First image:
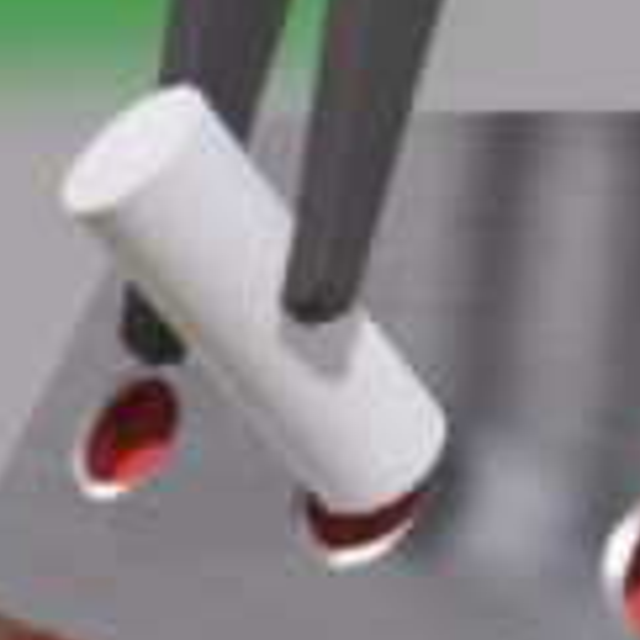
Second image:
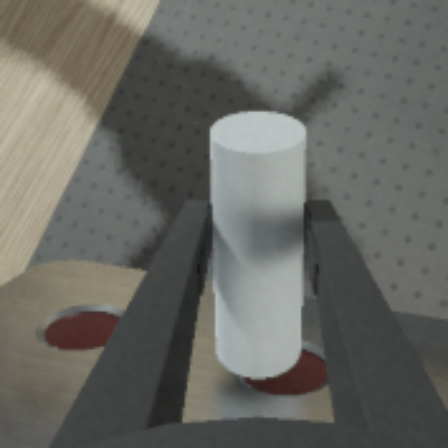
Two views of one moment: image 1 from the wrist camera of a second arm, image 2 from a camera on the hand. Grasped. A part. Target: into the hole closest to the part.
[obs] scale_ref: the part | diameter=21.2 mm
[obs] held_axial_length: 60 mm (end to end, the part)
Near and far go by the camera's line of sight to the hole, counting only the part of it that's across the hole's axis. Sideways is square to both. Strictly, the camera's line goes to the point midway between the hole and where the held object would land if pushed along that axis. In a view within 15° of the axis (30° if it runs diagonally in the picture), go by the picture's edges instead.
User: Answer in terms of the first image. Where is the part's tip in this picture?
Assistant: [379, 455]
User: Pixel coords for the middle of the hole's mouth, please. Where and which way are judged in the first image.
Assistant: [362, 482]
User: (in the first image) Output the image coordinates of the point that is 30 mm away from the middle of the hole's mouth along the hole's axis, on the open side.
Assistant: [237, 383]
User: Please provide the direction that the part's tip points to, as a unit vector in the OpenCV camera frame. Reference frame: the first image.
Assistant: [0.58, 0.60, 0.56]
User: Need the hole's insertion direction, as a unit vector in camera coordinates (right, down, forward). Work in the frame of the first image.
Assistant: [0.64, 0.41, 0.65]
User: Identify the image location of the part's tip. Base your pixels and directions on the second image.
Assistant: [258, 346]
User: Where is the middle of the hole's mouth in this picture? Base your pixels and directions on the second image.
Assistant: [285, 365]
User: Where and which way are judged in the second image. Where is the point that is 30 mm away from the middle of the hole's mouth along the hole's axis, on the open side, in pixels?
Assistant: [285, 252]
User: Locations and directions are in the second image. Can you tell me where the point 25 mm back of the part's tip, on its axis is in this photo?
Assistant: [258, 262]
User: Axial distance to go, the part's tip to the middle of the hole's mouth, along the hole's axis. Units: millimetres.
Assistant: 5 mm
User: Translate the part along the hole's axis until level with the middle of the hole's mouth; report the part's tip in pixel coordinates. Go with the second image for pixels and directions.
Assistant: [258, 366]
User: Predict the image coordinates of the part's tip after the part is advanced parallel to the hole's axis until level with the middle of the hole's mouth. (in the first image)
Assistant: [400, 472]
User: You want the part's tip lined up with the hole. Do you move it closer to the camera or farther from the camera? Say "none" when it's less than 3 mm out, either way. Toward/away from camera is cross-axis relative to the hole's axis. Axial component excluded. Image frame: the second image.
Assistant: none
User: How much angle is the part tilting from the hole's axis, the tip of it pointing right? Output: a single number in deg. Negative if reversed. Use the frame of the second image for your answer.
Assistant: 0
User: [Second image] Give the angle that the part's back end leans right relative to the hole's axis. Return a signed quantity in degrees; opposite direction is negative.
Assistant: 0
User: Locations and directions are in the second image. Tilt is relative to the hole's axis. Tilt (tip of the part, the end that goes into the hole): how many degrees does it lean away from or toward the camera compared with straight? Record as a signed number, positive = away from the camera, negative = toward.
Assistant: 12°
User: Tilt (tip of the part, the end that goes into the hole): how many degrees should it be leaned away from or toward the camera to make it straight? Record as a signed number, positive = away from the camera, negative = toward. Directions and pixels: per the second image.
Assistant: -12°
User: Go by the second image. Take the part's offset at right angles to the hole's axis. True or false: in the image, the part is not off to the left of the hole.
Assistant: False
